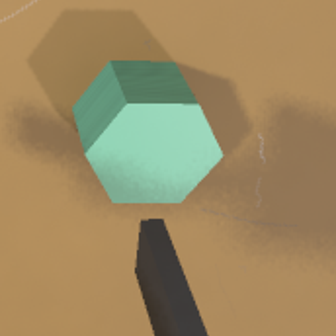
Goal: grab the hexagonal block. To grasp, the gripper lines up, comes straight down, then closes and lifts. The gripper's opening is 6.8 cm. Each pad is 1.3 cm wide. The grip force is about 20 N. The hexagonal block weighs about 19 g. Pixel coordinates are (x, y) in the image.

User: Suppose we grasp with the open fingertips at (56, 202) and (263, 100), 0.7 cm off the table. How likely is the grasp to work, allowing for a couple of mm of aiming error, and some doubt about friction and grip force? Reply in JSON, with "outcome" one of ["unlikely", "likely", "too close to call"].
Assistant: {"outcome": "too close to call"}
